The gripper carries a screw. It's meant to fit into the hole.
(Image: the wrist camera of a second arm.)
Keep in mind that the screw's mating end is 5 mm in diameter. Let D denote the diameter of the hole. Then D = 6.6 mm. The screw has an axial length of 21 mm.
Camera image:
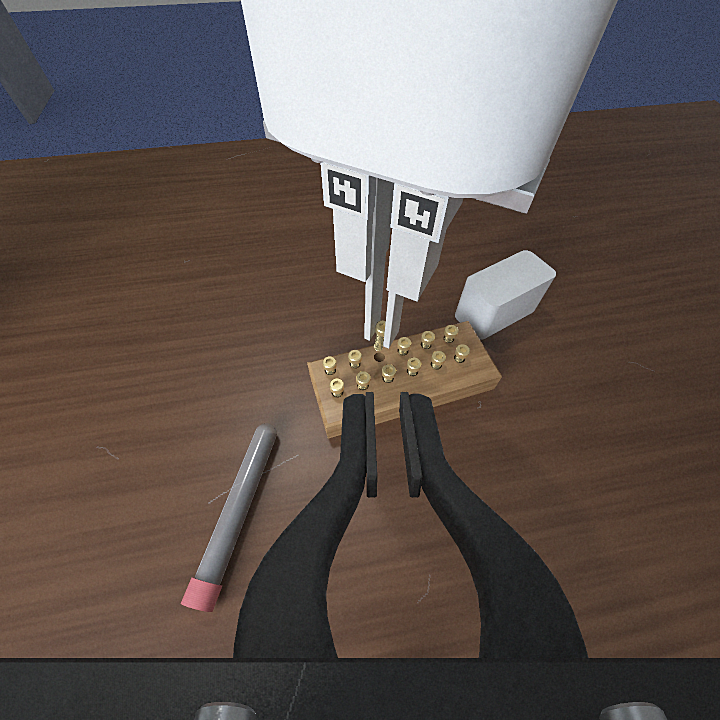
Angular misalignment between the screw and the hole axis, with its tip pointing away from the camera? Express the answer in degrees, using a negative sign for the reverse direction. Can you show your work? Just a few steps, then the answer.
If it were straight, the screw would be seen about 35° from end-on
It's seen about 32° from end-on
Its rear end leans 35 - 32 = 3° toward the camera, so its tip points away from the camera
=> 3
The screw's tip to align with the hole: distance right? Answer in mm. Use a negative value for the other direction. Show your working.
Tip at (378, 347), hole at (379, 357)
Gap along the axis ≈ 10.7 mm
Pushed straight in, it lands at (377, 357)
Its miss has a component of 1.7 px left
Scale that way ≈ 1.71 px/mm
Offset = 1.7 / 1.71 = 1.0 mm
=> 1.0
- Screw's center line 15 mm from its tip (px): (381, 332)
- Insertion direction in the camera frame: [-0.01, 0.54, 0.84]
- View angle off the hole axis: 33 degrees
